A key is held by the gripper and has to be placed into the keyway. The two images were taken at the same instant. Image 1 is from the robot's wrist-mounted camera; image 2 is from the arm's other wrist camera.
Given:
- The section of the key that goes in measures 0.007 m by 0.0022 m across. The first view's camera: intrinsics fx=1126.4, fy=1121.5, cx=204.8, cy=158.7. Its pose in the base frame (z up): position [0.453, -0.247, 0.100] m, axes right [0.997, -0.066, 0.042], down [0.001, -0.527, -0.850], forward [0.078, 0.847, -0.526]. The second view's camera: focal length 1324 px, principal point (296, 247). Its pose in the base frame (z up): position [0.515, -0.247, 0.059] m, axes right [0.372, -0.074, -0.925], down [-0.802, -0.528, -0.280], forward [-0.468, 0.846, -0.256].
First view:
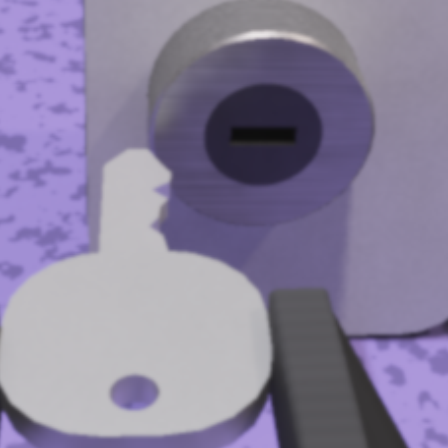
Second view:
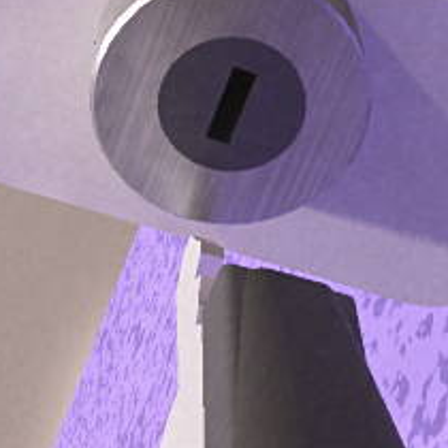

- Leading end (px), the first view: (138, 157)
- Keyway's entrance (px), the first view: (263, 135)
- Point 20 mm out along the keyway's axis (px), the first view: (286, 244)
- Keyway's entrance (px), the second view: (231, 106)
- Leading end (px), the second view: (198, 247)
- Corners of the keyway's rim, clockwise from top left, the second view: (233, 65), (259, 74), (230, 144), (205, 136)
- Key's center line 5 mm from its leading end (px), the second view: (200, 278)
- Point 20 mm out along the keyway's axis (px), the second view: (240, 223)
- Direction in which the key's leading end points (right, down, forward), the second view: [-0.09, -0.55, 0.83]
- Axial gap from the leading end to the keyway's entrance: 1.7 mm
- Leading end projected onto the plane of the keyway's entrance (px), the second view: (198, 237)
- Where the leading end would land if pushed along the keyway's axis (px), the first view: (137, 149)
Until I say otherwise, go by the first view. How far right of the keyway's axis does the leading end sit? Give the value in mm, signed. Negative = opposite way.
-13.7
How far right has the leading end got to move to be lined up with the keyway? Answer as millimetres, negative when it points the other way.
13.7
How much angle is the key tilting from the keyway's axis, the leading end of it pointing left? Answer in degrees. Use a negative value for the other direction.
-1
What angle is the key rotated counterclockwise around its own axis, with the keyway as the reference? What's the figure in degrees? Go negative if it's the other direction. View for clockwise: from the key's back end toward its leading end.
2
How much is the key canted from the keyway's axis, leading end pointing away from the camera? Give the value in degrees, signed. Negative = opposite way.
-1
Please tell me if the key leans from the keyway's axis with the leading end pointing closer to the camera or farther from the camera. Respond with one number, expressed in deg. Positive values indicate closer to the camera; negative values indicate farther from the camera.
1
